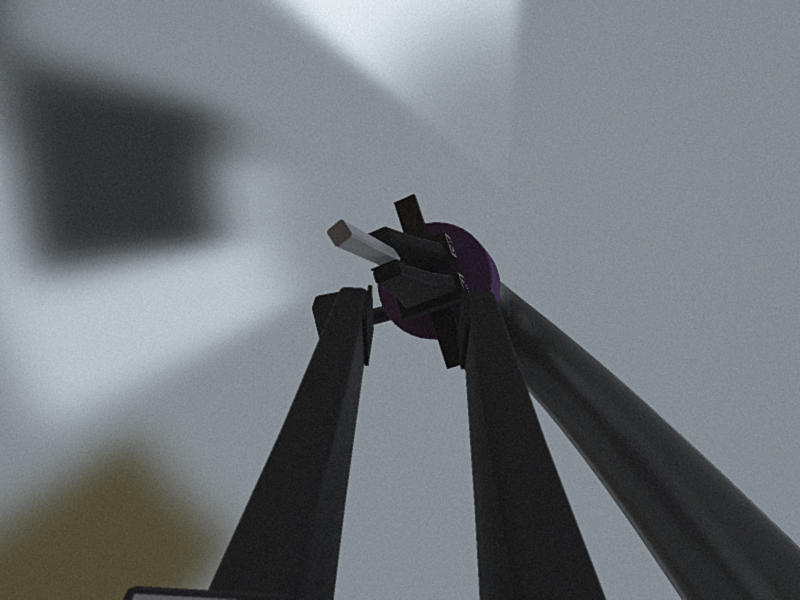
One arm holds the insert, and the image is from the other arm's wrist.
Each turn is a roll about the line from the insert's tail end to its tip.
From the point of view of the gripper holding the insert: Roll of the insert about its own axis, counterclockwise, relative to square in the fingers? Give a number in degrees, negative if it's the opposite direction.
-16
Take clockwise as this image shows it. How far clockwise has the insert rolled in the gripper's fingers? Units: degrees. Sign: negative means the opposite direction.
-16
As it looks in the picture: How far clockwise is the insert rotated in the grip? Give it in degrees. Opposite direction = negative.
-16
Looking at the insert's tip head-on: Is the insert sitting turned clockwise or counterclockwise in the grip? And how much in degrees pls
16 deg counterclockwise
